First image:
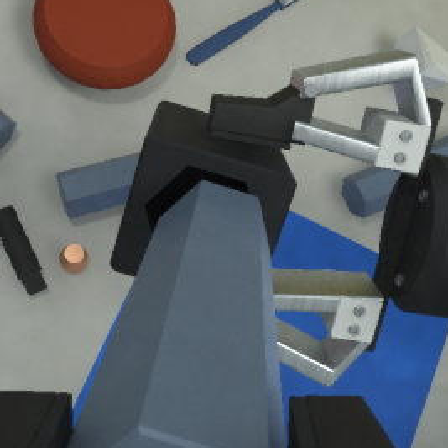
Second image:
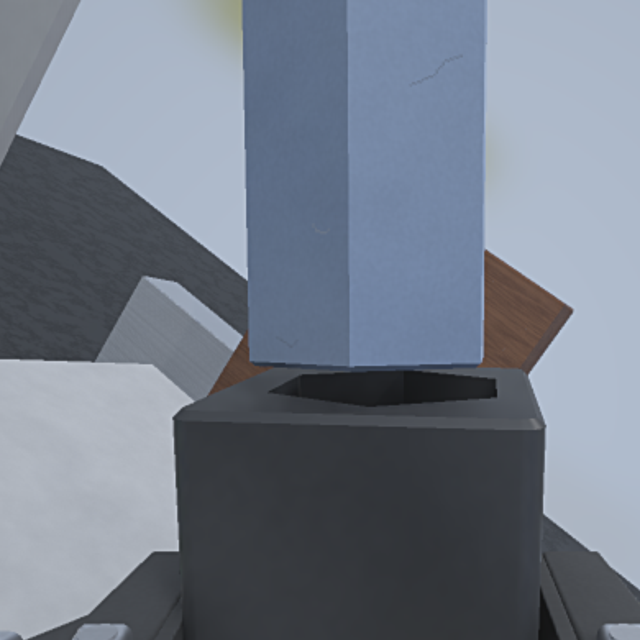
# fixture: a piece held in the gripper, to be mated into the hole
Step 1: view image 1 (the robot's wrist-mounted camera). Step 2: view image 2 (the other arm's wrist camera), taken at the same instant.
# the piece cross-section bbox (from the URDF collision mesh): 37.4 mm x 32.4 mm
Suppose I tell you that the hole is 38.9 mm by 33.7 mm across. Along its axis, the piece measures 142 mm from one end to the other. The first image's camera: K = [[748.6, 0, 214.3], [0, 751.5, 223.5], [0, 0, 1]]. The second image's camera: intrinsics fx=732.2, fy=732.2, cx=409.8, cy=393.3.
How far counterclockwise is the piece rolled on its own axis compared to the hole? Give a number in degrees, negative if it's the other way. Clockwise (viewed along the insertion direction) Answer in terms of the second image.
-0.4
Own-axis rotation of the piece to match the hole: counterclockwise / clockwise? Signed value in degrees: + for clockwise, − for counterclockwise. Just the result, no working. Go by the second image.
-0.4
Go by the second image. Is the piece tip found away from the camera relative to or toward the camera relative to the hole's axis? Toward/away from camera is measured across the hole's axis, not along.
Toward
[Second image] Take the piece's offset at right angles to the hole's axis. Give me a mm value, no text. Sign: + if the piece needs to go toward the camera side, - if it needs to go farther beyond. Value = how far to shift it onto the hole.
-5
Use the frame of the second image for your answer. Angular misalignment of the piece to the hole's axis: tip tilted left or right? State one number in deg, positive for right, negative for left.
0.1
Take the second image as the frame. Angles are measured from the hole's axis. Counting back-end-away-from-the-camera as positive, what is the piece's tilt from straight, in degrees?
3.5 degrees
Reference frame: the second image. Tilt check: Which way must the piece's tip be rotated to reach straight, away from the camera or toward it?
The tip must be rotated 3.5° away from the camera.
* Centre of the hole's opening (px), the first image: (202, 221)
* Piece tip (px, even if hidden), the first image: (215, 234)
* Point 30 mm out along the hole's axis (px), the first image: (201, 252)
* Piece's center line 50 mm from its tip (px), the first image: (206, 293)
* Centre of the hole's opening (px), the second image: (389, 385)
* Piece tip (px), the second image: (374, 363)
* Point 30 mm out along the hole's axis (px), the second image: (389, 188)
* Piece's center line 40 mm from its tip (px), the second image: (373, 87)
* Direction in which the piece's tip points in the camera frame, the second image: [0.00, 0.99, 0.10]
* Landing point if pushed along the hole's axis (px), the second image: (374, 389)
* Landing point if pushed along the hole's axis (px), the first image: (215, 230)
